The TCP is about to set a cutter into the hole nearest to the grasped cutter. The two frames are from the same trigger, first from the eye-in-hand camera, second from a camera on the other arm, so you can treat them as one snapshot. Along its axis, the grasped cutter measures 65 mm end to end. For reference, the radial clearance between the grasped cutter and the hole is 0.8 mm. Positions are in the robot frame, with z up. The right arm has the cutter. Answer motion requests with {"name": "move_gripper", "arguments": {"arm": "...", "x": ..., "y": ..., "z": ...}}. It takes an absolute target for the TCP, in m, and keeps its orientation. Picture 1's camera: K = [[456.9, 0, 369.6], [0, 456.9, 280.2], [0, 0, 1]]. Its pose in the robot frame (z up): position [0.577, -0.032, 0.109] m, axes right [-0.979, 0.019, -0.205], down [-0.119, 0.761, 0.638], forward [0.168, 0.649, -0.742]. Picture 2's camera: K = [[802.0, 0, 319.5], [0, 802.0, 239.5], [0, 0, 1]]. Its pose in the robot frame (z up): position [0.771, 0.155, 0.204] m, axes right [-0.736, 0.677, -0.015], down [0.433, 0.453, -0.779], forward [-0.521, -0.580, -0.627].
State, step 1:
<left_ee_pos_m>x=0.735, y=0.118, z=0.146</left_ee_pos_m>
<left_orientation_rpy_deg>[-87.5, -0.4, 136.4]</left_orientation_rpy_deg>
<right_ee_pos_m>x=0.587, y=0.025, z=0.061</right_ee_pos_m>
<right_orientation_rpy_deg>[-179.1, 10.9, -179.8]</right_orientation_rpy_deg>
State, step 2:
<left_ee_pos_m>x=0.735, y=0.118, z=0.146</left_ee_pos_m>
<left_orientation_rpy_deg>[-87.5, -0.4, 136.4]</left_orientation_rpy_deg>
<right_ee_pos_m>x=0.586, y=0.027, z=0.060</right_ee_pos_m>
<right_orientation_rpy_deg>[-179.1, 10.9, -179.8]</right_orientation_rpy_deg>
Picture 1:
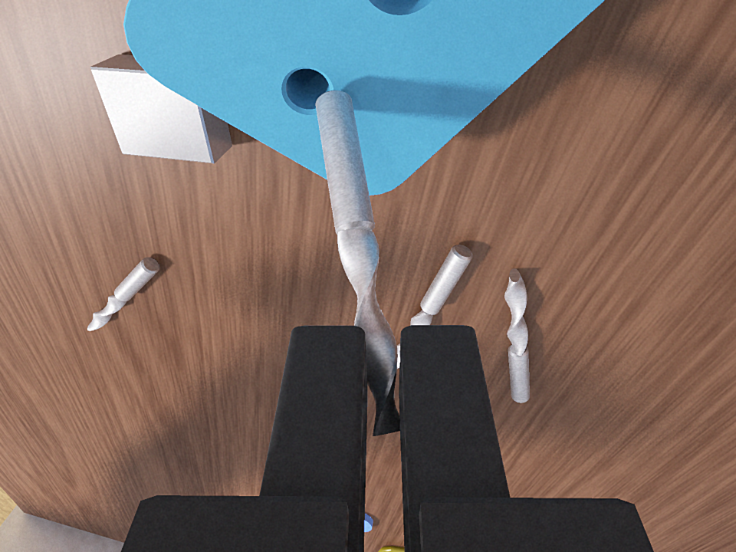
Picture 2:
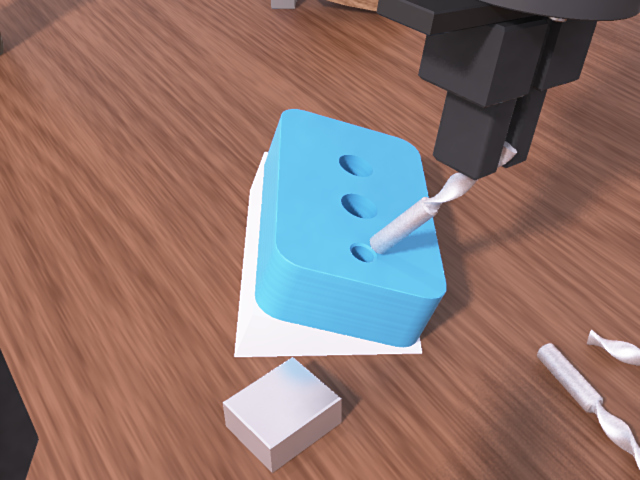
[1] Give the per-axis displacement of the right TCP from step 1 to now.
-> x=-0.001, y=0.002, z=-0.001
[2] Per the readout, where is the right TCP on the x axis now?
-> 0.586 m
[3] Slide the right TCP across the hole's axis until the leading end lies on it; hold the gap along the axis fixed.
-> {"name": "move_gripper", "arguments": {"arm": "right", "x": 0.591, "y": 0.026, "z": 0.061}}
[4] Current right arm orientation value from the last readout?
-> [-179.1, 10.9, -179.8]
